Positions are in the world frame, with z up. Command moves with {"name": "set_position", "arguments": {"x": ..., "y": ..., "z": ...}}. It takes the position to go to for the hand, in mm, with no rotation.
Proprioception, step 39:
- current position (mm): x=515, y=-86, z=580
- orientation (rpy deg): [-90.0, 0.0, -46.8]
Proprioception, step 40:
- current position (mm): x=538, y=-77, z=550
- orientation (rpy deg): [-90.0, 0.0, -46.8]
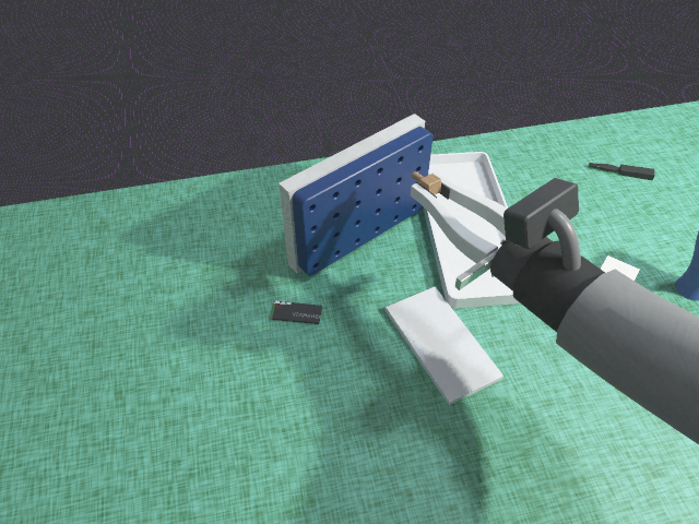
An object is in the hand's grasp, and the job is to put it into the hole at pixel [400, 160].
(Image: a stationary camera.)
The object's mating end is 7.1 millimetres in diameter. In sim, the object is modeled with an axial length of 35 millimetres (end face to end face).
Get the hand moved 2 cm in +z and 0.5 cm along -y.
{"name": "set_position", "arguments": {"x": 538, "y": -82, "z": 570}}
